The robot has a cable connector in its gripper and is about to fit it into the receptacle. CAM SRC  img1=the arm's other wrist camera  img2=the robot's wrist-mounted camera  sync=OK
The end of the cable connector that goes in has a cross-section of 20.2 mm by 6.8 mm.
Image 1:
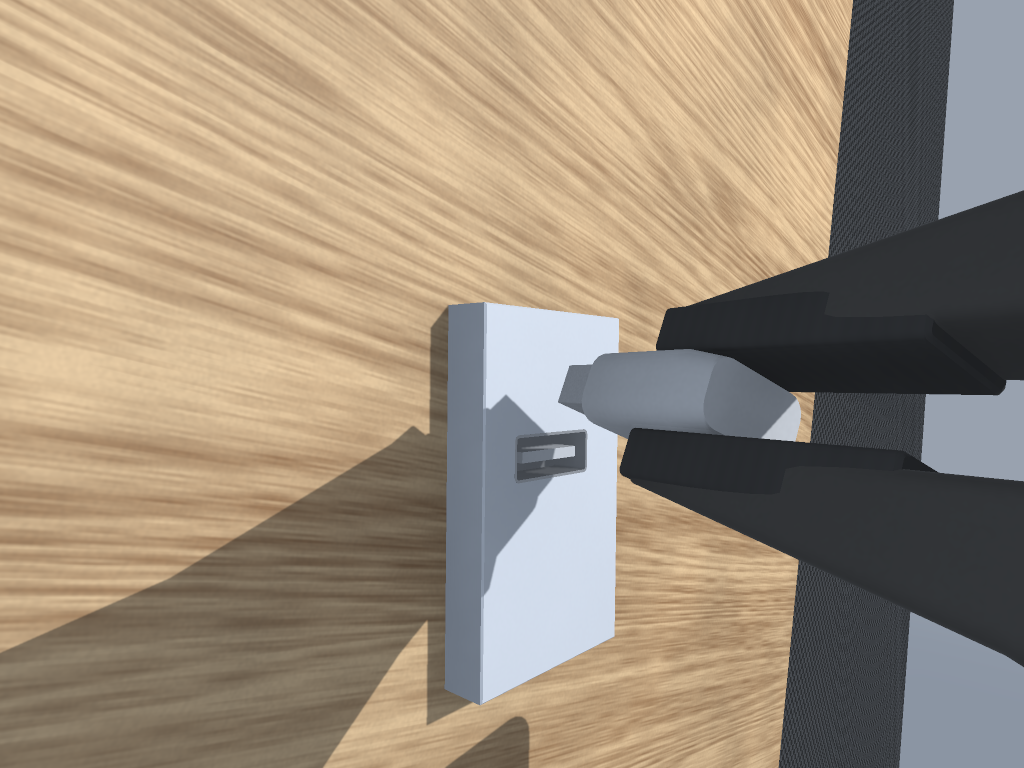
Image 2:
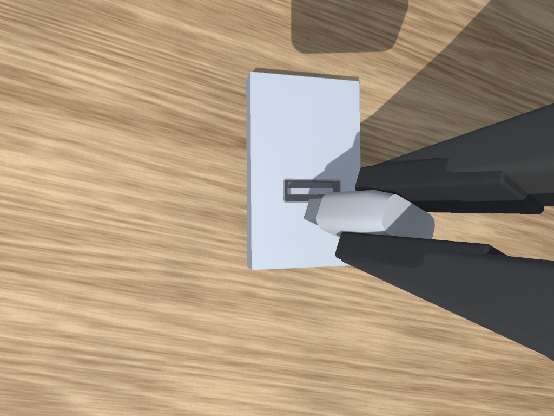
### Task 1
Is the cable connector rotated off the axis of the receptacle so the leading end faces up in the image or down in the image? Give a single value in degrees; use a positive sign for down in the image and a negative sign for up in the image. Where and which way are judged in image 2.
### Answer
-2
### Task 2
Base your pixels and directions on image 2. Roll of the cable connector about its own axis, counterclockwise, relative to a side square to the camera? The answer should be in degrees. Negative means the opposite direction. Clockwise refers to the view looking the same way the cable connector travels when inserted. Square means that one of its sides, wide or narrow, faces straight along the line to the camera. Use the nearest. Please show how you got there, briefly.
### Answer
Across its leading end, its midline runs from (326, 229) to (332, 210)
Square to the camera, that would run from (329, 230) to (329, 209)
So it's rolled about 18° clockwise
So: -18
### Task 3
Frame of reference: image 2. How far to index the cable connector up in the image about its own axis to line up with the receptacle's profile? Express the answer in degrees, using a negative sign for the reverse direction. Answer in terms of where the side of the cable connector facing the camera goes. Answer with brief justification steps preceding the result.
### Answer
Across its leading end, its midline runs from (326, 229) to (332, 210)
Matched to the receptacle, that would run from (329, 230) to (329, 209)
So it's rolled about 21° up in the image
So: -21
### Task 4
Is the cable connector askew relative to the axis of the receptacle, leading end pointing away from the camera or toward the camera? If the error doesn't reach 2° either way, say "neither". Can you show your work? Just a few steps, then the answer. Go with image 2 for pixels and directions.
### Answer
Leading end at (329, 219)
30 mm back along its center line: (404, 223)
If it were straight, that would be at (375, 221)
The difference has a component of 30.9 px away from the camera
At about 3.53 px/mm, that's 30.9 / 3.53 = 8.8 mm
Its rear end leans asin(8.8 / 30) = 17° that way, so its leading end points toward the camera
So: toward
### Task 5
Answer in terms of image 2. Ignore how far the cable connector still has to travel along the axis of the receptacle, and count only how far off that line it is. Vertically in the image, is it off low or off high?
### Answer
Low
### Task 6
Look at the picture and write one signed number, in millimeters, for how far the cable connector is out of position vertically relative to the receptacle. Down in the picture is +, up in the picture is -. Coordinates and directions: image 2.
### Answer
+10.2 mm
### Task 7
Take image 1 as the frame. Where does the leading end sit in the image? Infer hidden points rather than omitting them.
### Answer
(606, 404)
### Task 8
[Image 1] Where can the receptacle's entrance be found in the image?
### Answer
(553, 454)
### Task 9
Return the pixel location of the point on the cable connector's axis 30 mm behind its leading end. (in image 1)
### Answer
(744, 410)
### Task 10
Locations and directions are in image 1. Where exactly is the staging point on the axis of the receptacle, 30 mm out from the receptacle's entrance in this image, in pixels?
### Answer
(700, 471)
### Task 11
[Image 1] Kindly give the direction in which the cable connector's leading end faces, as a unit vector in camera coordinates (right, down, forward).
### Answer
[-0.52, 0.00, 0.85]
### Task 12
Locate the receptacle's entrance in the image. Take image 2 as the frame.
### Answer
(313, 191)
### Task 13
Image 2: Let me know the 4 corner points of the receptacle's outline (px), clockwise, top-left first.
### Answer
(284, 180), (340, 180), (340, 201), (285, 201)
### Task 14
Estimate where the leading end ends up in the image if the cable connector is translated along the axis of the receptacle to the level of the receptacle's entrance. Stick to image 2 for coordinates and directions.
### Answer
(316, 219)
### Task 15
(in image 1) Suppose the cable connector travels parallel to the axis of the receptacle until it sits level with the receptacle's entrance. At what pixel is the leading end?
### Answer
(550, 401)
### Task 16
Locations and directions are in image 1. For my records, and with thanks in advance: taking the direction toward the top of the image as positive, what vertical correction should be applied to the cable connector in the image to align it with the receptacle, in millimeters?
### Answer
-10.0 mm
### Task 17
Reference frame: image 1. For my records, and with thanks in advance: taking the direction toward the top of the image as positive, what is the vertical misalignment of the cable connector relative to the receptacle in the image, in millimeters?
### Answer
+10.0 mm
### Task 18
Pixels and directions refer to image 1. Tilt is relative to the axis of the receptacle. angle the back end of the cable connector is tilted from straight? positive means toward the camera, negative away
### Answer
+17°
